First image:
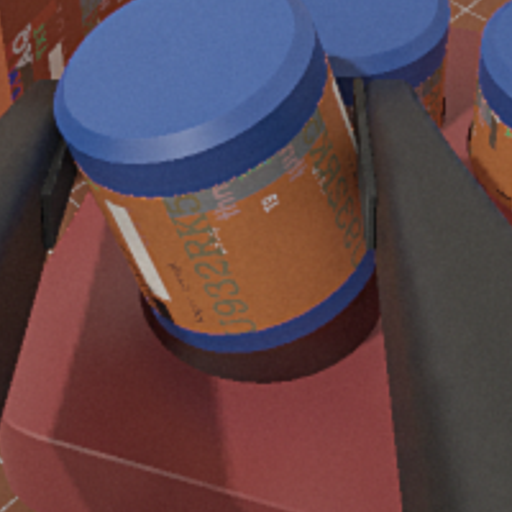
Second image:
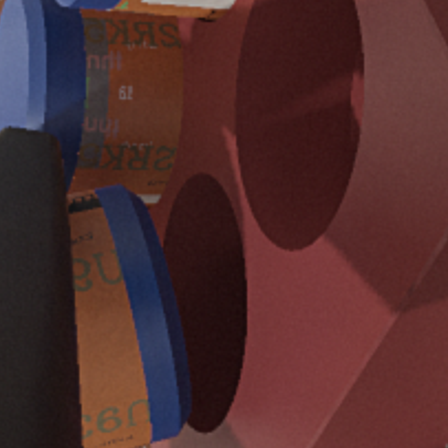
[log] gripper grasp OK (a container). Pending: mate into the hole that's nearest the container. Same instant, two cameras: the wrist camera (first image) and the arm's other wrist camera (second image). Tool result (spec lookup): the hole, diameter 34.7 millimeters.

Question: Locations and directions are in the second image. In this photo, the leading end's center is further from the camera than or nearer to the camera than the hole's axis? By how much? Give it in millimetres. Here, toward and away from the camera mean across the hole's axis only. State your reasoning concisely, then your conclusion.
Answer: The second image: leading end at [161, 305], hole at [198, 301]
The first image: leading end at [267, 259], hole at [263, 279]
Let g be the gap along the axis, d the offset away from the second image's camera, and s the offset downward in the second image
s ≈ 0.5 mm
In the second image it looks 5.0 mm out along the axis: 0.94 g + 0.34 d = 5.0
In the first image it looks 0.6 mm across the axis (right is positive): -0.58 d - 0.81 s = 0.6
Solving: g = 5.9 mm, d = -1.7 mm
So: Nearer, 1.7 mm
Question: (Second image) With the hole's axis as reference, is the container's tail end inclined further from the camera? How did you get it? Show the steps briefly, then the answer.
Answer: If it were straight, the container would be seen about 72° from end-on
It's seen about 83° from end-on
Its tail end leans 83 - 72 = 11° further from the camera, so its leading end points nearer to the camera
So: Yes
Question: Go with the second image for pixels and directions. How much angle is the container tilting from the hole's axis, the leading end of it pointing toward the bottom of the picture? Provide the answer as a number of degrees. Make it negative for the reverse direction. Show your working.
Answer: Leading end at [161, 305]
10 mm back along its center line: [86, 323]
If it were straight, that would be at [86, 306]
The difference has a component of 16.8 px toward the bottom of the picture
At about 7.85 px/mm, that's 16.8 / 7.85 = 2.1 mm
Its tail end leans asin(2.1 / 10) = 12° that way, so its leading end points toward the top of the picture
So: -12
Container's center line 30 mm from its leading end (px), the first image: [198, 98]
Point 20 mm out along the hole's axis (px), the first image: [261, 176]
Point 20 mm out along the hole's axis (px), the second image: [52, 303]
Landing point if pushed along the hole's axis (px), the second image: [203, 304]
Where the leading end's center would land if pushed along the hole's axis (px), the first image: [267, 288]
